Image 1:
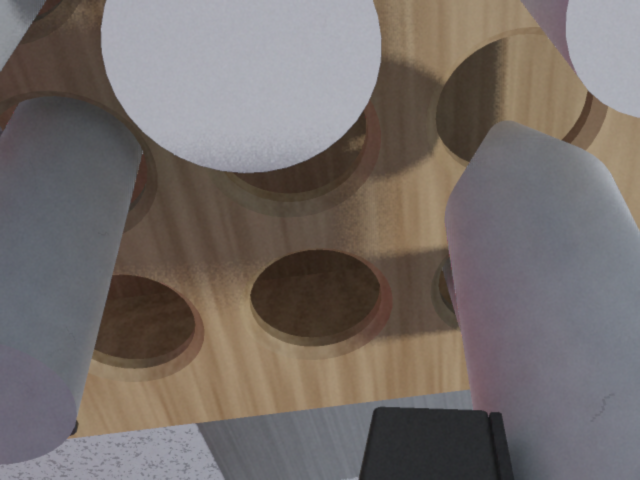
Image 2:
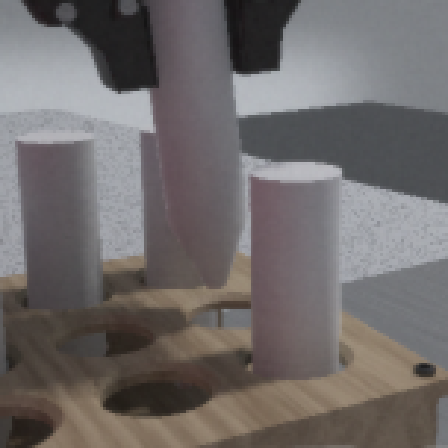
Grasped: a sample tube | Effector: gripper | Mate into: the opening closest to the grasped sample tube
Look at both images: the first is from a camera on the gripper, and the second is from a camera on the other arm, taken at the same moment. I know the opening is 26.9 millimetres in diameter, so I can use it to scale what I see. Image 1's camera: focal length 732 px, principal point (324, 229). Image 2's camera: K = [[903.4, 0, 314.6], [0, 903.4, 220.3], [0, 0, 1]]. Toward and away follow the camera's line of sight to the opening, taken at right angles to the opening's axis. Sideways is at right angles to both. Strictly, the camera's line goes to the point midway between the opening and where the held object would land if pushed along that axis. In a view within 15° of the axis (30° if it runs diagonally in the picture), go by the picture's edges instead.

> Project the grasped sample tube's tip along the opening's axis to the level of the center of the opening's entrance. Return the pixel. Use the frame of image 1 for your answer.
(493, 111)
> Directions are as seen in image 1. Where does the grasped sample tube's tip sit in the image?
(505, 136)
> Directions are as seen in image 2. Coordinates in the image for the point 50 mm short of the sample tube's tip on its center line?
(195, 118)
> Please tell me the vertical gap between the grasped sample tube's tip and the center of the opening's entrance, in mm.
8 mm
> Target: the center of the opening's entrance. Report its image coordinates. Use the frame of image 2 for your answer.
(231, 309)
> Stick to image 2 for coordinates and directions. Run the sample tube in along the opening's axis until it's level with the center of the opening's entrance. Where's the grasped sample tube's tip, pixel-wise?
(217, 310)
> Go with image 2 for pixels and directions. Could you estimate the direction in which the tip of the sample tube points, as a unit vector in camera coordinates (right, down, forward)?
[0.09, 0.95, 0.30]
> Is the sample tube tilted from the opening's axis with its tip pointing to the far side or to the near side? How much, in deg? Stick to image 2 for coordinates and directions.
Far side, 2°
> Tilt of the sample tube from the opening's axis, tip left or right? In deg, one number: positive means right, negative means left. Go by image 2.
6
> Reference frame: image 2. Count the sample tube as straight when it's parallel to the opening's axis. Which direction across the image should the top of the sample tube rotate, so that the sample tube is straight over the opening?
Right
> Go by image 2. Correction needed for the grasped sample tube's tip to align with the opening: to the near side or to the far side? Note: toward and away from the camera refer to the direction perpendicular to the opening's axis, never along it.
Far side
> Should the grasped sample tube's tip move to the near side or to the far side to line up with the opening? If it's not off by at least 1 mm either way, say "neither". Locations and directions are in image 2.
neither
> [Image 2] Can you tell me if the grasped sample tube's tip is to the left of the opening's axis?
Yes
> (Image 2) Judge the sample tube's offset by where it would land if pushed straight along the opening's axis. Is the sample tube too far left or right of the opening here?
left
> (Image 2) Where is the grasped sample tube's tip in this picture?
(216, 285)
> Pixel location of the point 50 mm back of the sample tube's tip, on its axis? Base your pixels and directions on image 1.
(581, 380)
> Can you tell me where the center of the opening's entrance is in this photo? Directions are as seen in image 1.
(517, 114)
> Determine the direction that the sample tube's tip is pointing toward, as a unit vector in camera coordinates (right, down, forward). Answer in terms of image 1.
[0.04, -0.61, 0.79]
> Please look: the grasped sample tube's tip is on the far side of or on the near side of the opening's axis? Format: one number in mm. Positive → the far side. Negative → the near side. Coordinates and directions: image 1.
-3
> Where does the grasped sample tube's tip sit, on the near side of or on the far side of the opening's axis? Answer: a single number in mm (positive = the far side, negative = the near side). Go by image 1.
-3
